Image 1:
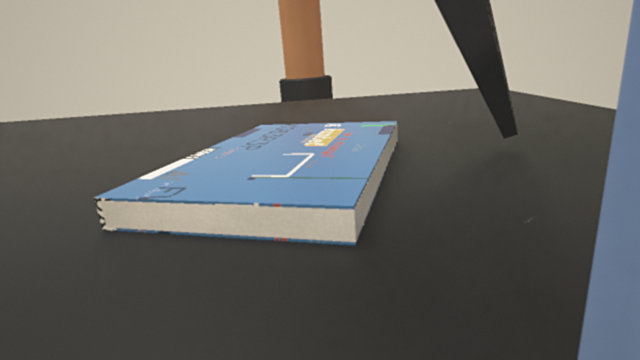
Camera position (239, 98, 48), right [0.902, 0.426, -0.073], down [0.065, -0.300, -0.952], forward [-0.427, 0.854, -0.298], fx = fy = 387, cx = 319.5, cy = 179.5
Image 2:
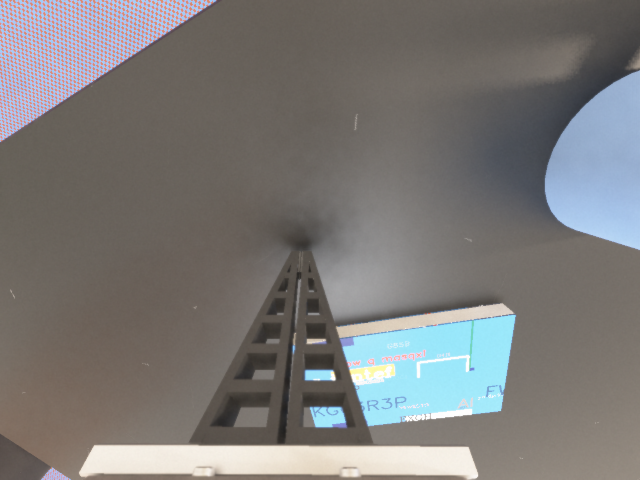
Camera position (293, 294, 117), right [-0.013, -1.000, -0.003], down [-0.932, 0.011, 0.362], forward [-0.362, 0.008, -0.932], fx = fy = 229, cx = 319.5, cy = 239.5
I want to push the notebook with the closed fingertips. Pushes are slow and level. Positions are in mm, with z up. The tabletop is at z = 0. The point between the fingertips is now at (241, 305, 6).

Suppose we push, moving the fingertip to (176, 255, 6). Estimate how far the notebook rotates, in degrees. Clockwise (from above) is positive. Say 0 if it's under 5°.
0

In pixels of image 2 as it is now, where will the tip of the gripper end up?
(384, 347)
